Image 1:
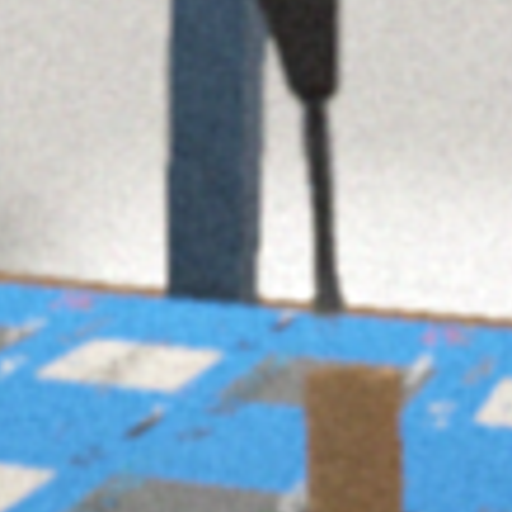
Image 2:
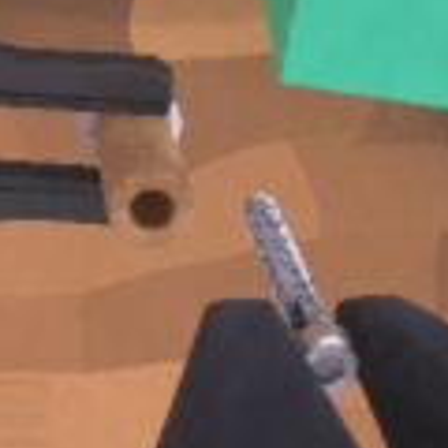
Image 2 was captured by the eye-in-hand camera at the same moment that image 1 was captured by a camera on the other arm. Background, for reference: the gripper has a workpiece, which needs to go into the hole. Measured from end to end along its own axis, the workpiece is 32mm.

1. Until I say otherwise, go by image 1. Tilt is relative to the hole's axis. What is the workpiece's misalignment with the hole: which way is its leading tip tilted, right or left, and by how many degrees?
Right, 2 degrees

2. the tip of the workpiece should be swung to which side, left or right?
left

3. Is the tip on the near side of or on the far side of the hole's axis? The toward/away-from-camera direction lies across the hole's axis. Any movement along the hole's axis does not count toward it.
far side

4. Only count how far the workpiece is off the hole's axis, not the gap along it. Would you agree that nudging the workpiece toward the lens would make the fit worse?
No
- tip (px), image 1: (329, 318)
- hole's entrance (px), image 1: (351, 371)
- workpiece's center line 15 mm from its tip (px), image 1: (319, 173)
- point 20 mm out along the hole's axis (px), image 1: (345, 166)
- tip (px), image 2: (259, 210)
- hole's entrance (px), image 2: (151, 212)
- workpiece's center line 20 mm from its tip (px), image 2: (298, 301)
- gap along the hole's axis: 4 mm
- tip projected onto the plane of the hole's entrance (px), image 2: (253, 192)
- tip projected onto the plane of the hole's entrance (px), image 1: (330, 358)

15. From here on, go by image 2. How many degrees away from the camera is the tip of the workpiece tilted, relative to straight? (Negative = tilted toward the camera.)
2°

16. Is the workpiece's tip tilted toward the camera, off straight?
No.
